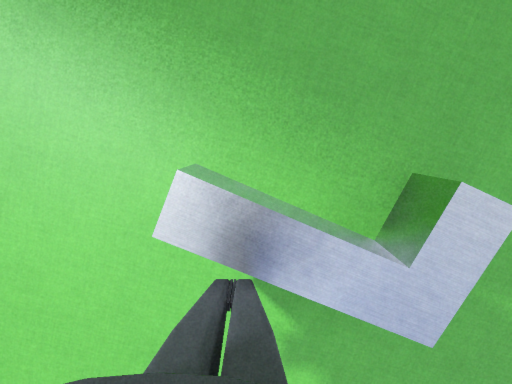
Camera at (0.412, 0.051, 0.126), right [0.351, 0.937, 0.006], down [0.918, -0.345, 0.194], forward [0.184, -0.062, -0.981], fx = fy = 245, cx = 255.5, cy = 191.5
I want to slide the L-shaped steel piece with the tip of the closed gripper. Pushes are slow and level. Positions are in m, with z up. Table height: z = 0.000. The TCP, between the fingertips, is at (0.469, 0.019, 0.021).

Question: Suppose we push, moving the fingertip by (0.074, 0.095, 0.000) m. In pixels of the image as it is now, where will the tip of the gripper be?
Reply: (463, 347)

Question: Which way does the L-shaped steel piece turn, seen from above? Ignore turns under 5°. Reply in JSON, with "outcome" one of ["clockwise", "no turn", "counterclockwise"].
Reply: {"outcome": "no turn"}

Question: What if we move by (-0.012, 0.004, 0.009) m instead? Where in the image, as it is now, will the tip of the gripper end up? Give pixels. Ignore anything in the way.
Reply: (230, 267)

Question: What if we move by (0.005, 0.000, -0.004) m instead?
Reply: (238, 287)
